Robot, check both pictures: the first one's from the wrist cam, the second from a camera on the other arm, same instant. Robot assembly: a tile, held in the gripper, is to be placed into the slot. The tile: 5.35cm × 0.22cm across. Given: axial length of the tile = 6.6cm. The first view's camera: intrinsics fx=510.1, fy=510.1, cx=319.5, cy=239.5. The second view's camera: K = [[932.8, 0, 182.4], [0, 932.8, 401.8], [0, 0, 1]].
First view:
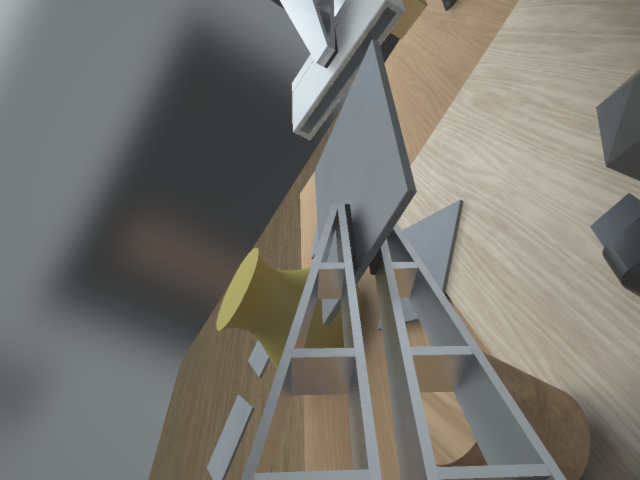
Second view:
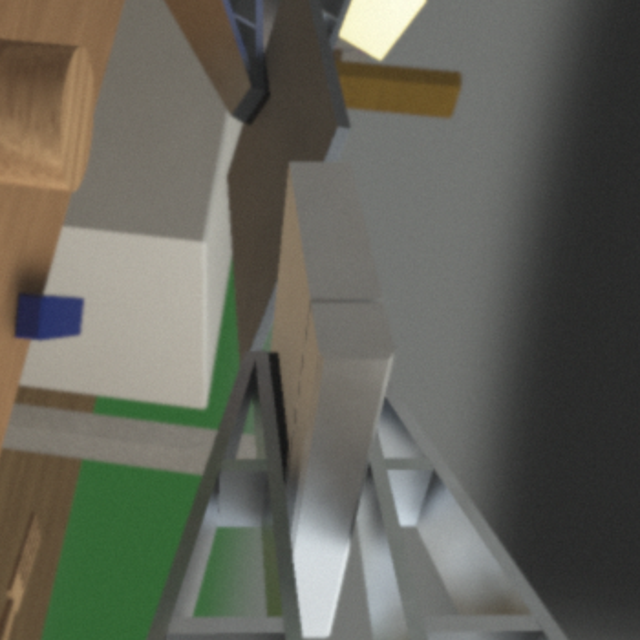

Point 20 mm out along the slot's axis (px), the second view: [287, 247]
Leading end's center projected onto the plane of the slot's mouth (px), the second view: [299, 341]
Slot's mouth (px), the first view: [344, 77]
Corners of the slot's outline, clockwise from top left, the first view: [387, 7], [397, 13], [308, 135], [300, 130]

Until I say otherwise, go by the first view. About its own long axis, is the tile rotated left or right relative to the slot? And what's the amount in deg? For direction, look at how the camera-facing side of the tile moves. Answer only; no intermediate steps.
Left, 13°

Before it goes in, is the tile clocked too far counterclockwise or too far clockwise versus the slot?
counterclockwise
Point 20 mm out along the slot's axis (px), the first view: [348, 109]

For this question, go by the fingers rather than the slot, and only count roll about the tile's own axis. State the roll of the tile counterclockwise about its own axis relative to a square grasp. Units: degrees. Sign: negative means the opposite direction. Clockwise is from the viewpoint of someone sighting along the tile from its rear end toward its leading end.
-17

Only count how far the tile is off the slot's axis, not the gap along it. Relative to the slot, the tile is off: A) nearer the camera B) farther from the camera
B

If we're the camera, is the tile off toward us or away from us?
away from us
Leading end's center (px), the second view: [289, 265]
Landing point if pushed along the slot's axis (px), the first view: [339, 83]
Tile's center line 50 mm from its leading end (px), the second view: [268, 111]
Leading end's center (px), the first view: [343, 113]
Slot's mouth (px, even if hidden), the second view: [298, 328]
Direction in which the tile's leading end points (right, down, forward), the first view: [-0.04, -0.74, 0.67]

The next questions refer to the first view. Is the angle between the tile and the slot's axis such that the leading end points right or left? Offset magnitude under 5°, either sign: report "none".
none

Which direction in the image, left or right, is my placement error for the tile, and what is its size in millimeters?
Left, 2.1 mm

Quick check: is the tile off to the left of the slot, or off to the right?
It's off to the left.
